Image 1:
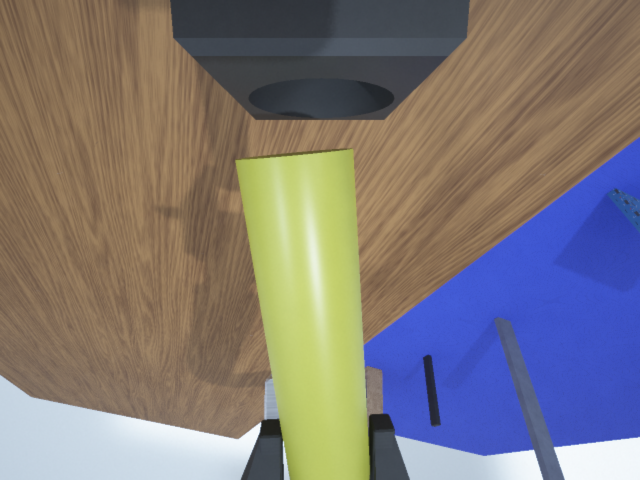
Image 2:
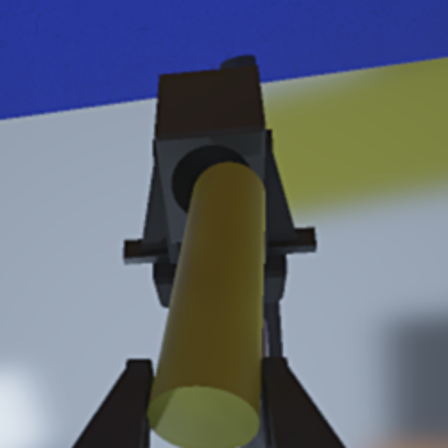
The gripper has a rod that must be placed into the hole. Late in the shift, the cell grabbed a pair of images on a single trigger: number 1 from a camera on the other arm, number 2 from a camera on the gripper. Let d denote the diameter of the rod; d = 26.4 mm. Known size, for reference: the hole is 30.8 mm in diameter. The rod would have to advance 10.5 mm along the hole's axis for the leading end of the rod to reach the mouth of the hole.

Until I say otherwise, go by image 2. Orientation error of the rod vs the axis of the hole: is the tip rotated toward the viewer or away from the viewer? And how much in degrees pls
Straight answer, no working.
Away, 7.1°

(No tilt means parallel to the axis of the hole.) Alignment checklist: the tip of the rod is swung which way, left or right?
right

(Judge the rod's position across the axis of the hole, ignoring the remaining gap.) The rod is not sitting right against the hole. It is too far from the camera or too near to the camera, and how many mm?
Too near to the camera, by 1 mm.

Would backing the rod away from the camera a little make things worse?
No

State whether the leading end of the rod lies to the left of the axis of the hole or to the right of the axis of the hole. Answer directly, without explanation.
Right

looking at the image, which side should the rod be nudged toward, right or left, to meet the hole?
left

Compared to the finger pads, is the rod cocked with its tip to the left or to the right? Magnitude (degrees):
Right, 5.5°
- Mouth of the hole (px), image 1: (321, 102)
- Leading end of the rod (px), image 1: (294, 153)
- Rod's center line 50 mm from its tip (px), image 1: (315, 340)
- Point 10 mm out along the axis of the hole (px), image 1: (321, 150)
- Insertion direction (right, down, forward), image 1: [0.00, -0.98, -0.19]
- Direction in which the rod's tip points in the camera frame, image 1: [-0.09, -0.95, -0.31]
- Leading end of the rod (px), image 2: (228, 200)
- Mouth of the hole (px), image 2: (211, 185)
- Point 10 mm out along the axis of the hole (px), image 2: (212, 203)
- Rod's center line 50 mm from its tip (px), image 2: (218, 288)
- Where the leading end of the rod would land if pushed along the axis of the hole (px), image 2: (227, 182)
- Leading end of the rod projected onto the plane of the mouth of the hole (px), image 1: (293, 104)
